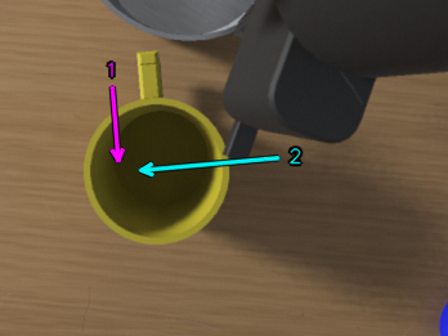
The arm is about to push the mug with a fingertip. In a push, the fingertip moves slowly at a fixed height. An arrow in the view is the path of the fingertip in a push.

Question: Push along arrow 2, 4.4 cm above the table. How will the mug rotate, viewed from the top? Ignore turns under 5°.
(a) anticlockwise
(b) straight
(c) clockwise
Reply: c
